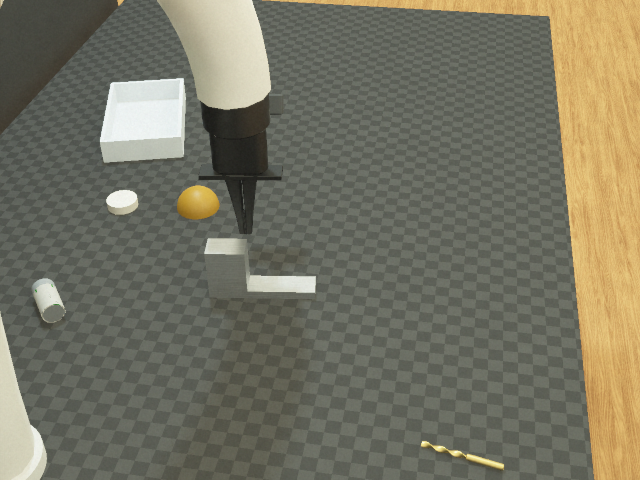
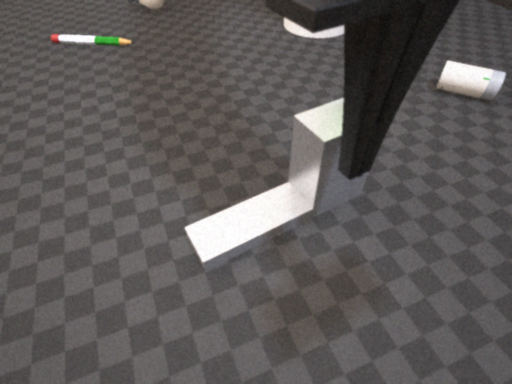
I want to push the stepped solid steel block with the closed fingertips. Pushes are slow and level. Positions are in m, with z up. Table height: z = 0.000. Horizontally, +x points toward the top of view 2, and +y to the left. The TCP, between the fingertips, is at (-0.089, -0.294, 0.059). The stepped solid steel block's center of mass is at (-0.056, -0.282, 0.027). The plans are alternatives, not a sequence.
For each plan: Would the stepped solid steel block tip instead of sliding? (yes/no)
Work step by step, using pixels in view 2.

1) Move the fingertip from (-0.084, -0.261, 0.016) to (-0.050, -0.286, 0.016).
Center of mass: (313, 172)
Path: (283, 216) to (317, 177)
The push is 0.016 m up, and the edge of the base is 0.027 m past the center of mass.
Tipping takes table friction over about 1.7, and most tables have less.
Answer: no

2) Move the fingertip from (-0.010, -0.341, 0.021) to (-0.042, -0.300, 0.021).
Center of mass: (313, 172)
Path: (384, 134) to (337, 163)
The push is 0.021 m up, and the edge of the base is 0.070 m past the center of mass.
Tipping takes table friction over about 3.3, and most tables have less.
Answer: no
